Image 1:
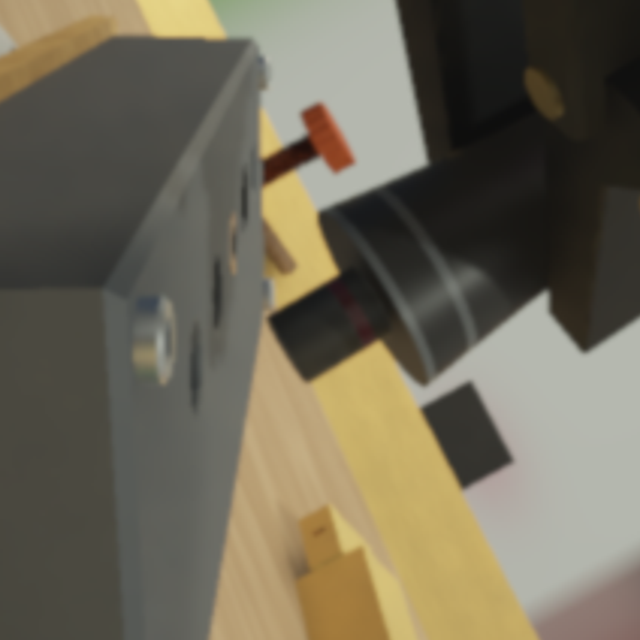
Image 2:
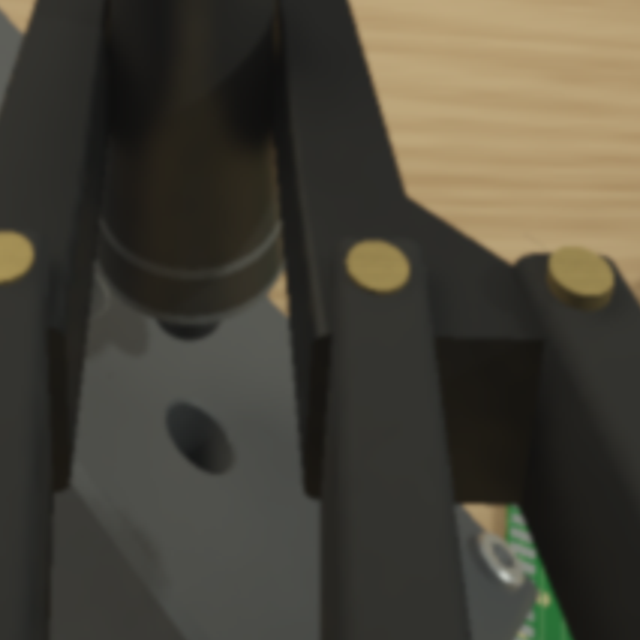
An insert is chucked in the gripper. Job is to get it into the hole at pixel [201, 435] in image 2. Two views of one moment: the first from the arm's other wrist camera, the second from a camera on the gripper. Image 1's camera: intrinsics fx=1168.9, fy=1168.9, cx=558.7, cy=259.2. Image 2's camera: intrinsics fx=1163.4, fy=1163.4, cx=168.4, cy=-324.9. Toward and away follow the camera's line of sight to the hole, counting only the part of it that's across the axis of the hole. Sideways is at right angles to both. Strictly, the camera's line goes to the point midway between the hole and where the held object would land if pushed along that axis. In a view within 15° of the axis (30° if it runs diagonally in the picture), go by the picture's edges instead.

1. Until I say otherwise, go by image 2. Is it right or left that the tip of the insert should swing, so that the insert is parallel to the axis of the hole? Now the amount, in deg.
left, 22°
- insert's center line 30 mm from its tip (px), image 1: (515, 212)

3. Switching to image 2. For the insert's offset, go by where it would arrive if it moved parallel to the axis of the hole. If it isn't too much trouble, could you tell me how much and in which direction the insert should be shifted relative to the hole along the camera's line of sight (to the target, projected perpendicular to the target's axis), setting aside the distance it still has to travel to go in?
4.1 mm toward the camera

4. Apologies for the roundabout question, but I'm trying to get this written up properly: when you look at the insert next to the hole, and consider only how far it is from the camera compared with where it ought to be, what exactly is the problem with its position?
It's too far from the camera
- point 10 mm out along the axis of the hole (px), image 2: (245, 368)
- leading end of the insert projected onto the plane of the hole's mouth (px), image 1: (206, 352)

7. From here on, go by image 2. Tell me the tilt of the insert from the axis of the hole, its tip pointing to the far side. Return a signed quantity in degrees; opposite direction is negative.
23

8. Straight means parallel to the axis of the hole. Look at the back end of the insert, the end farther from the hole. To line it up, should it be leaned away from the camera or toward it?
Away
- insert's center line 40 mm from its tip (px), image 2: (192, 30)
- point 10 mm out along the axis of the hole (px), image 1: (301, 366)
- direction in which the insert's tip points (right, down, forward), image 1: [-0.81, 0.50, -0.31]
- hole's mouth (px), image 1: (196, 368)
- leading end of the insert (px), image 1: (285, 351)
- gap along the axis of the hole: 0.0081 m
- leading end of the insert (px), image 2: (188, 311)
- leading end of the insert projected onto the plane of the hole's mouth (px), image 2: (154, 363)

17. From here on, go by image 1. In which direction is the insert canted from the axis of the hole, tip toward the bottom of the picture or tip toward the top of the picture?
down
